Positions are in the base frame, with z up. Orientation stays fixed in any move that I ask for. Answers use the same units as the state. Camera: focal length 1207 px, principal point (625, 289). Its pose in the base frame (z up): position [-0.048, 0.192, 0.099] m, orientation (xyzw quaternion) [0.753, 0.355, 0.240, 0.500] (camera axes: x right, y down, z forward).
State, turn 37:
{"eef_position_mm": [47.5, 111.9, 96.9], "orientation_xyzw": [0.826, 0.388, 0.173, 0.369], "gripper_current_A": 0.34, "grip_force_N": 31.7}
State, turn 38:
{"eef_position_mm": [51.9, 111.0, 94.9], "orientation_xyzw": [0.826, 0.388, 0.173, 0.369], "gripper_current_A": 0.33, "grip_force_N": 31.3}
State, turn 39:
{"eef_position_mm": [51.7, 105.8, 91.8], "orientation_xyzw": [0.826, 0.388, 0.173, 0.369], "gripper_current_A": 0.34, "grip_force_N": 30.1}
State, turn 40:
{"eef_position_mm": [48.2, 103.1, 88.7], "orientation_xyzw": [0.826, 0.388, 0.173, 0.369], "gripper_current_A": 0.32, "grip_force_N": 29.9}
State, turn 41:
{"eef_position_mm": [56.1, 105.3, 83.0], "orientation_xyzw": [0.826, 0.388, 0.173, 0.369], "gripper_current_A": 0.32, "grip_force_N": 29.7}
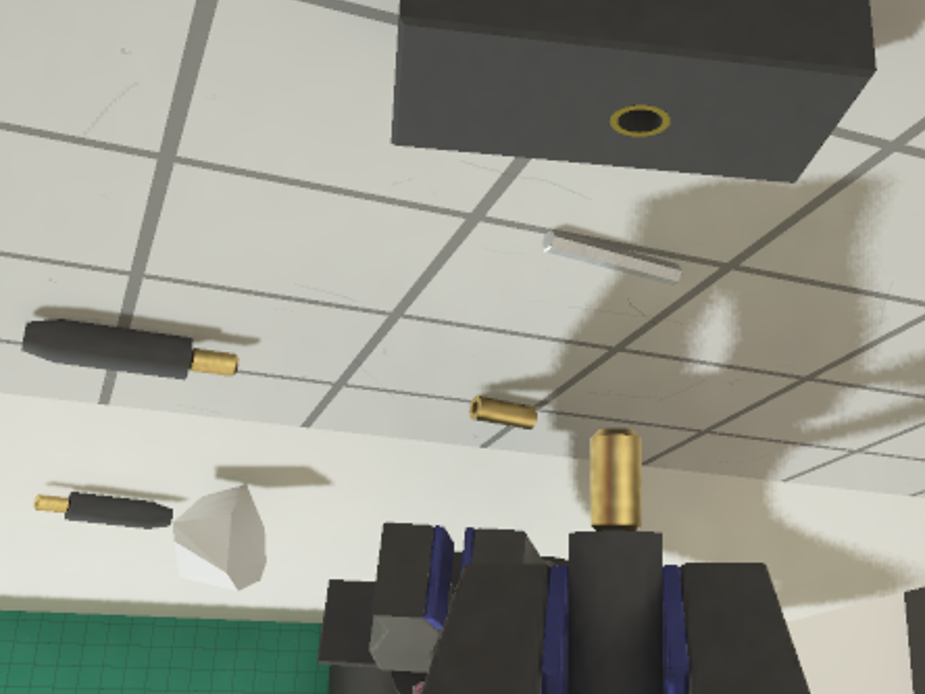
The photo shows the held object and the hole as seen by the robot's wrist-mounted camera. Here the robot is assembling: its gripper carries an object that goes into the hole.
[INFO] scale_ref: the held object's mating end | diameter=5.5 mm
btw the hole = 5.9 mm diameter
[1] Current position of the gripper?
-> [56.1, 105.3, 83.0]
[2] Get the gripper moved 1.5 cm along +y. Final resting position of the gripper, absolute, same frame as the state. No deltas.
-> [56.1, 120.3, 83.0]
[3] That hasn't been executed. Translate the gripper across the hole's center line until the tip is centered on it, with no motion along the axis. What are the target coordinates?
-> [64.9, 102.2, 83.0]
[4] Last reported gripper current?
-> 0.32 A
